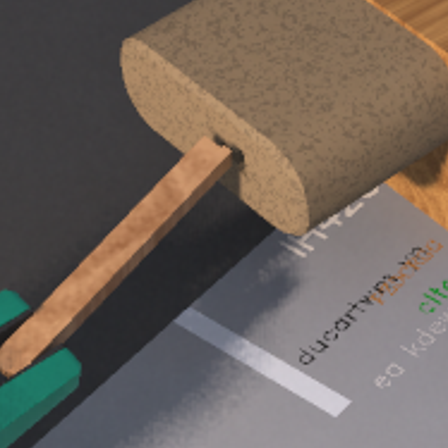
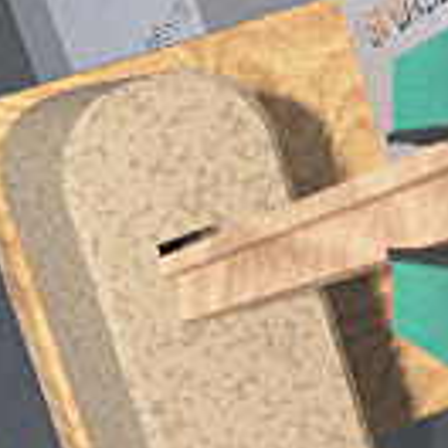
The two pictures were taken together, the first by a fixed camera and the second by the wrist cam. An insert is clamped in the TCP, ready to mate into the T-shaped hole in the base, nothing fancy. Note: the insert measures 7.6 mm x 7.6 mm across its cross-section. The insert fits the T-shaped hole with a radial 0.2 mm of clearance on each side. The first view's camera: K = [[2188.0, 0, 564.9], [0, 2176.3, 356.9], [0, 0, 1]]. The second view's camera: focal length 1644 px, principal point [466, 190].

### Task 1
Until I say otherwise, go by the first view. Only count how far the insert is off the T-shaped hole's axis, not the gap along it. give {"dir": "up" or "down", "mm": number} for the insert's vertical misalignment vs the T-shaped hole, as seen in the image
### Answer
{"dir": "up", "mm": 3}
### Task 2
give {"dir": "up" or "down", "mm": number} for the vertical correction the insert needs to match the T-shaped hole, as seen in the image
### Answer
{"dir": "down", "mm": 3}
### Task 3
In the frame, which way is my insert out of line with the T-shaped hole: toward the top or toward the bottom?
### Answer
top
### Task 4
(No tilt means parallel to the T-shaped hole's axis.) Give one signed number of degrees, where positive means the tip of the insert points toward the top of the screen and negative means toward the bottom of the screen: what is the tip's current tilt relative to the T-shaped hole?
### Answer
13
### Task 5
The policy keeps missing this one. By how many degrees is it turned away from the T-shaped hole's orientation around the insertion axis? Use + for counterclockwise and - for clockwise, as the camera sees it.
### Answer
-19°
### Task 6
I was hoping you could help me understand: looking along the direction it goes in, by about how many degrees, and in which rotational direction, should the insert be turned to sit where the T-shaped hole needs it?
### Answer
19° counterclockwise
